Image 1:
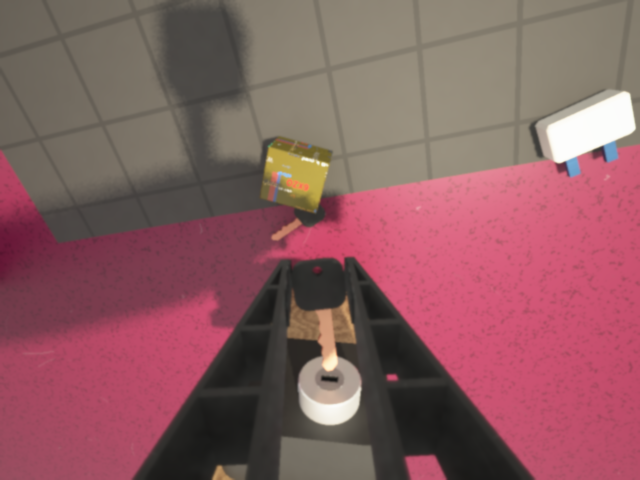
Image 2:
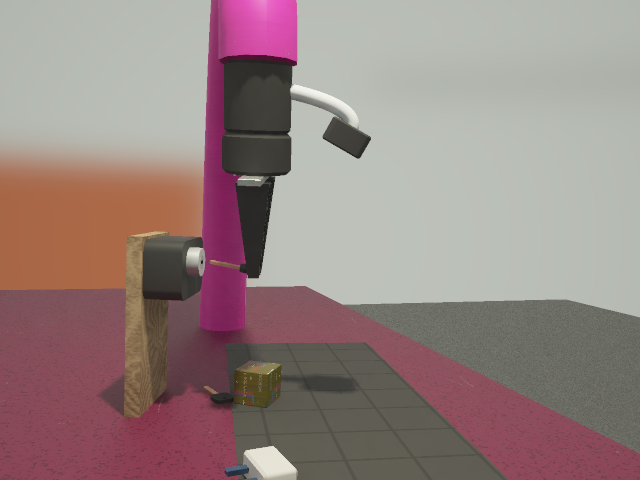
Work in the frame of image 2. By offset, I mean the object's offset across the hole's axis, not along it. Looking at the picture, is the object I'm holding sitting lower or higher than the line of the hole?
higher
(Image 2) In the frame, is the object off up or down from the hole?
up
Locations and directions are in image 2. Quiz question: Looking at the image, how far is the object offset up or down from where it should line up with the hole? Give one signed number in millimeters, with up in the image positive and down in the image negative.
+1.1 mm
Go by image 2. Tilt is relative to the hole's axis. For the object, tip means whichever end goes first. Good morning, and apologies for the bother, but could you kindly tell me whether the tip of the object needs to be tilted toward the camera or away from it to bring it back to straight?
Away
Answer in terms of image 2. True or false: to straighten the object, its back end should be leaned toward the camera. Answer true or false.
true
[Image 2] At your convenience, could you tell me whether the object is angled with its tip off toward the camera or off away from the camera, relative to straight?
Toward
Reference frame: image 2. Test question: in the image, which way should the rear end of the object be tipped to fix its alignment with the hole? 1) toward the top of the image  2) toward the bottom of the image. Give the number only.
1
